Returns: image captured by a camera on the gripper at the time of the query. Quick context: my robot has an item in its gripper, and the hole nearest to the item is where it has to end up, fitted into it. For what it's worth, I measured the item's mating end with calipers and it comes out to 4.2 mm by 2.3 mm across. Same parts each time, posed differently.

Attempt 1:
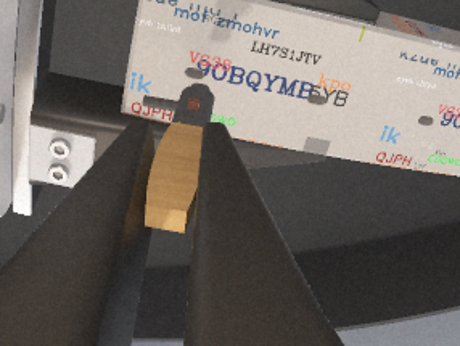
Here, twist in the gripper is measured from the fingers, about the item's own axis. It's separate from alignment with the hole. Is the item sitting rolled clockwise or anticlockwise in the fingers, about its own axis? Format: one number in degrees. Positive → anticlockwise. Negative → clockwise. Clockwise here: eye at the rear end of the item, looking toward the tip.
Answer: -8.5
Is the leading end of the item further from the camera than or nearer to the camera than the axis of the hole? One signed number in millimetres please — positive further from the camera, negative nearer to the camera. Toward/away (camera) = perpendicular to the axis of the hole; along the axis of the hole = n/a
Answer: 0.3
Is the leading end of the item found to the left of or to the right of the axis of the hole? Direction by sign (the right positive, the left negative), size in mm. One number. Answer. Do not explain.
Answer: 1.9
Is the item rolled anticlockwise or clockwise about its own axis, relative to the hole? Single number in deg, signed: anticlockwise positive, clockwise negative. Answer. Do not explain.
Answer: 4.6
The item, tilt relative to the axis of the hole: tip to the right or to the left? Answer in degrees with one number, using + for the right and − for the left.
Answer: 2.3
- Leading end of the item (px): [200, 88]

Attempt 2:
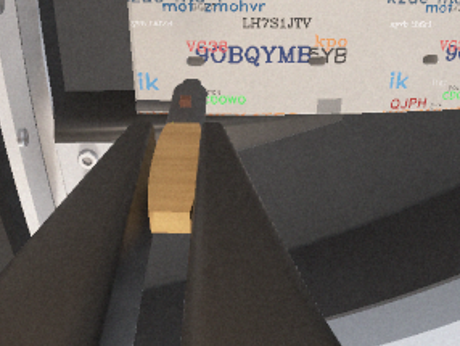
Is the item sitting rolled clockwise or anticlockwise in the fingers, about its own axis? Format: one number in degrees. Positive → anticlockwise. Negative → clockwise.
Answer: 0.0
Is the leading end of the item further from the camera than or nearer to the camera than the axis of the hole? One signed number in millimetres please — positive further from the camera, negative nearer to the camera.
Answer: 0.0
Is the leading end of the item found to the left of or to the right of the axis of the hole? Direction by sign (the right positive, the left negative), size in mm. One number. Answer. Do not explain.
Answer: 0.0
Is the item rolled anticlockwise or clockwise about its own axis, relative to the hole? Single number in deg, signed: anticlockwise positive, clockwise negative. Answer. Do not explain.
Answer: 0.0
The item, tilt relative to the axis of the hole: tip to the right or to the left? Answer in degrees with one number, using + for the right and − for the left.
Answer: 0.0
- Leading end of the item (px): [191, 83]

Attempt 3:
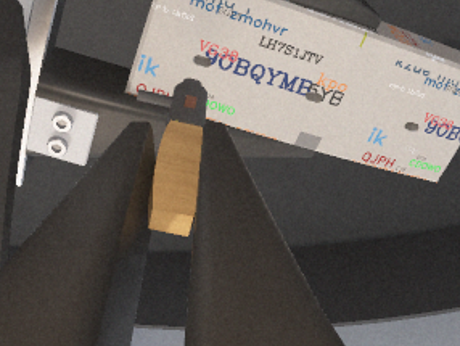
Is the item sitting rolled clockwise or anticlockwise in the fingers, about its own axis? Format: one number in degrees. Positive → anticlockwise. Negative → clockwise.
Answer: -13.9
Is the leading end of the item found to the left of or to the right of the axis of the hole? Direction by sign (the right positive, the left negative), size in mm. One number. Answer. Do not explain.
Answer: -1.5
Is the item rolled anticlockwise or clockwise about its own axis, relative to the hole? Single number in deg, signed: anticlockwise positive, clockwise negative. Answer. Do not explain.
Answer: 5.8
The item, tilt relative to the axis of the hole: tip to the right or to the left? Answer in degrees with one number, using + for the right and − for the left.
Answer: 0.0
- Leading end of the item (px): [192, 83]

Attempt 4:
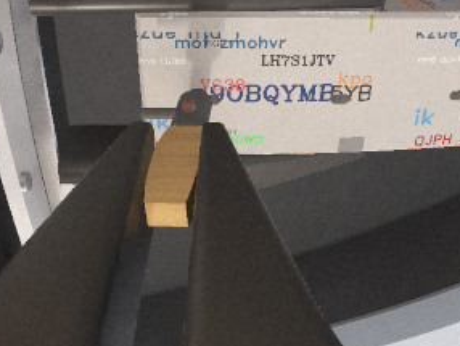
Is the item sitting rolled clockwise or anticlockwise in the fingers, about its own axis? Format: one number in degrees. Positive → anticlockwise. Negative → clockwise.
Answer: 2.4
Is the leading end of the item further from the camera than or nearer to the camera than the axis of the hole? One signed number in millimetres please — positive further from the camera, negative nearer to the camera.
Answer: -1.8
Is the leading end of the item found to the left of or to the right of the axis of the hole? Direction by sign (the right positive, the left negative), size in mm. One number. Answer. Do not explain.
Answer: -2.9
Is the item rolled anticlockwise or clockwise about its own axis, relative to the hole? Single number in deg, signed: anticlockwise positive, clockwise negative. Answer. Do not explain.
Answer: 2.5
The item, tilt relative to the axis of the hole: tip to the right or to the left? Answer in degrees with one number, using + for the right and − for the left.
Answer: 2.8
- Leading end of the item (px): [197, 93]

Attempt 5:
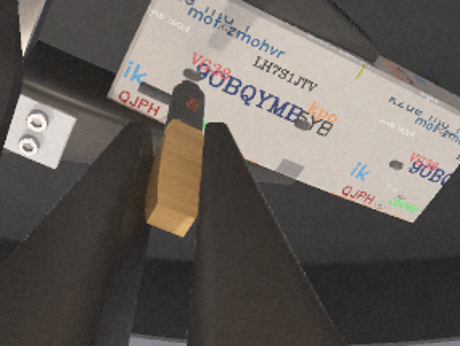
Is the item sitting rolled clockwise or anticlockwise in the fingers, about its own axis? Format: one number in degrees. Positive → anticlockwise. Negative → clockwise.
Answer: -27.3
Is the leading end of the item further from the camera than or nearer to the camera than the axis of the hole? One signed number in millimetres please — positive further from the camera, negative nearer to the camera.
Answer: 0.1
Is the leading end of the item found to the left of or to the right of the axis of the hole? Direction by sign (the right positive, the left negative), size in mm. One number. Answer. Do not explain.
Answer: 0.0
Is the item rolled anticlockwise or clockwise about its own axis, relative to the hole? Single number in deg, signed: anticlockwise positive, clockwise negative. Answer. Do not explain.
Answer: 0.0
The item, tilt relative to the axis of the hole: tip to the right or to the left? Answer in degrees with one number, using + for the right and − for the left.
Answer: 0.1
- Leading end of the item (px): [190, 85]

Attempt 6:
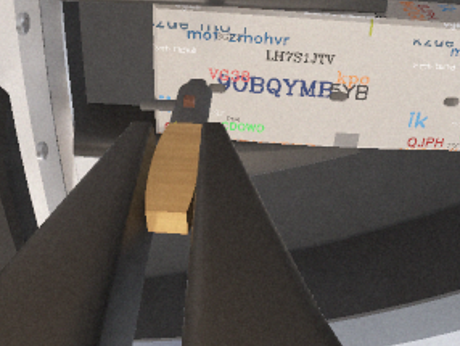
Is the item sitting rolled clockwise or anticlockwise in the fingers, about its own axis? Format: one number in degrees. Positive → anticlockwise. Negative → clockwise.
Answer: 0.0
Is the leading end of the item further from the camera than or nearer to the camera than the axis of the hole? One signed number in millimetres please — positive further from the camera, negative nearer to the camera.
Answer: -5.7
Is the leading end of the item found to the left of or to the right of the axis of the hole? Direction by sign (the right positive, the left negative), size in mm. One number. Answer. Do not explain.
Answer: -4.6
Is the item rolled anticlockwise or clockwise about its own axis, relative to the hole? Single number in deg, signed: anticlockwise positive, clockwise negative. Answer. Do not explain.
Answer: 2.4
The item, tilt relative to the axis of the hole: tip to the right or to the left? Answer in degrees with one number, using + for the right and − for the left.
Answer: -2.0
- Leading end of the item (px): [197, 83]

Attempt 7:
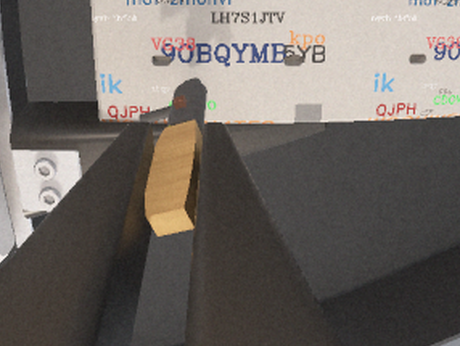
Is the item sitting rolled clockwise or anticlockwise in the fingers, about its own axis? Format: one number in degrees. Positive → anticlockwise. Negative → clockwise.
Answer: 19.0
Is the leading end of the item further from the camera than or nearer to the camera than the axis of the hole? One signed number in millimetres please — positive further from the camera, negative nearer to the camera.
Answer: 1.8
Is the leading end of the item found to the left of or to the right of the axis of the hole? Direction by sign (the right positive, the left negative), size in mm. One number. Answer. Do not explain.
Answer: 8.1
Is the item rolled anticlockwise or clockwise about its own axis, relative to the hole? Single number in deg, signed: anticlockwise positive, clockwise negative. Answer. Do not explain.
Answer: 19.0
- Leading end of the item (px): [192, 83]
